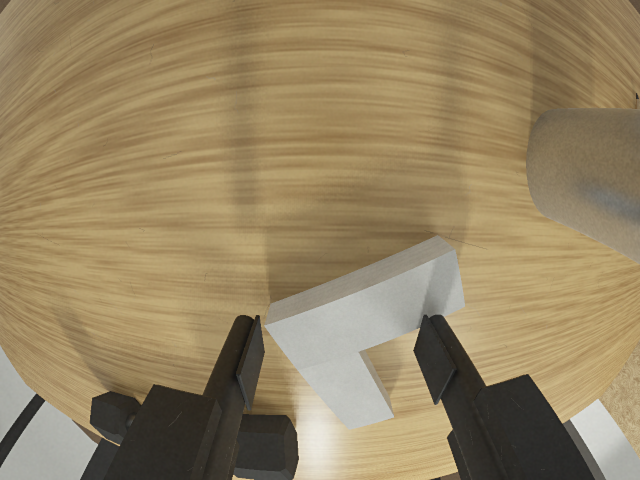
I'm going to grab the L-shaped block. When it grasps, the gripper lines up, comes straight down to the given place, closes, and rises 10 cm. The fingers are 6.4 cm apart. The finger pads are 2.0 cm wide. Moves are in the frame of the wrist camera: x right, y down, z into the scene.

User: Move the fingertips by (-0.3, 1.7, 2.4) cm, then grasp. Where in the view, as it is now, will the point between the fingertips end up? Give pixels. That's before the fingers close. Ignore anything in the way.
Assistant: (330, 350)

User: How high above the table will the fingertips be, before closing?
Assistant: 0.2 cm

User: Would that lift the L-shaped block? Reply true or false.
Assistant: true
